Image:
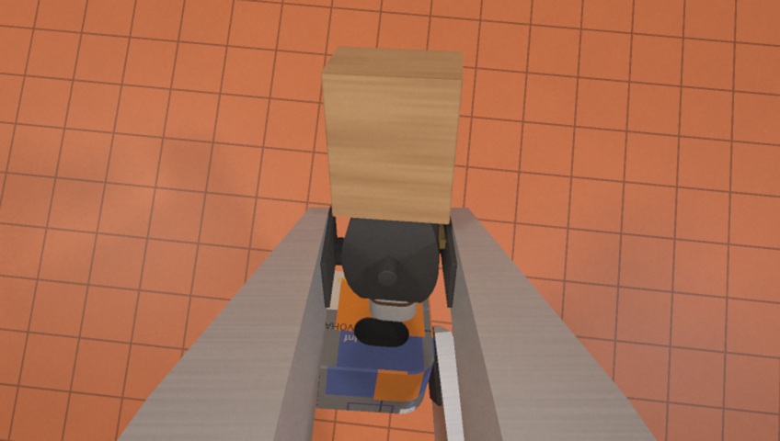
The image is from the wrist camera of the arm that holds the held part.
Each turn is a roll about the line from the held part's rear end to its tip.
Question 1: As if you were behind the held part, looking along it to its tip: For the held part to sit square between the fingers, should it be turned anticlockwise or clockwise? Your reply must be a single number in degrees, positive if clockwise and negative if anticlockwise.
-6
